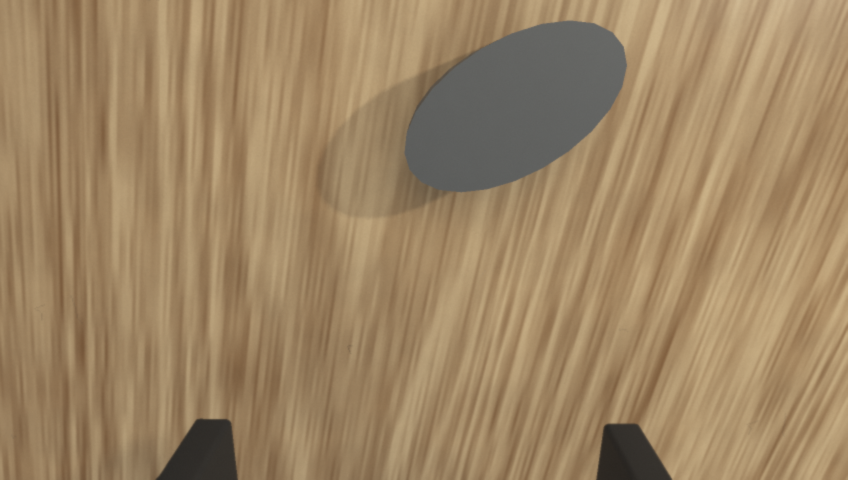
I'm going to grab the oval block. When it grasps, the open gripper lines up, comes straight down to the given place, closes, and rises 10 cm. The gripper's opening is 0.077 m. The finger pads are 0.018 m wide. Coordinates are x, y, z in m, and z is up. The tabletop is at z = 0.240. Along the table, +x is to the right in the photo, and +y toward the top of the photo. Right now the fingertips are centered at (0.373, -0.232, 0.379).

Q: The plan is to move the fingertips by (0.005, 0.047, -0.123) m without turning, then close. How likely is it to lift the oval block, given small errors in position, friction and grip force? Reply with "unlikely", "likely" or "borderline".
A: unlikely
